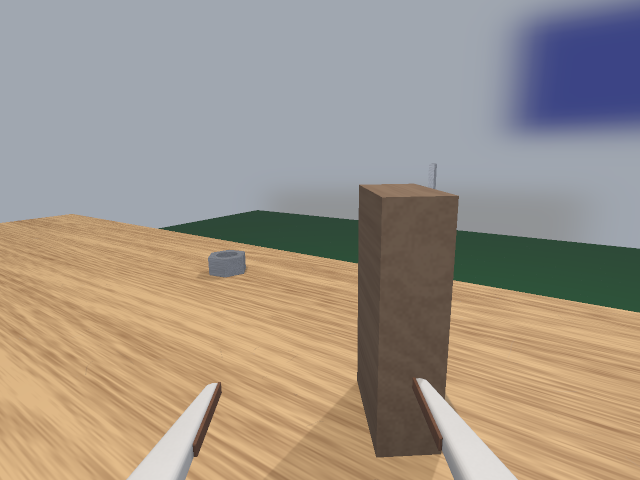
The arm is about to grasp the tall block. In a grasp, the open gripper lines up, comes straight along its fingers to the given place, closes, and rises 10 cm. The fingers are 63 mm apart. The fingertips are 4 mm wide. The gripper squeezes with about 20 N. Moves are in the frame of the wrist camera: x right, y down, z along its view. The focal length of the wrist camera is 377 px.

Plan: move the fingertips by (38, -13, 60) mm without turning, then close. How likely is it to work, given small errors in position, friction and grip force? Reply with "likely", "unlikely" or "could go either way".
likely

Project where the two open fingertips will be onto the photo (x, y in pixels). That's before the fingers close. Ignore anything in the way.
(331, 311) and (460, 309)

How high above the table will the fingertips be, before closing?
57 mm
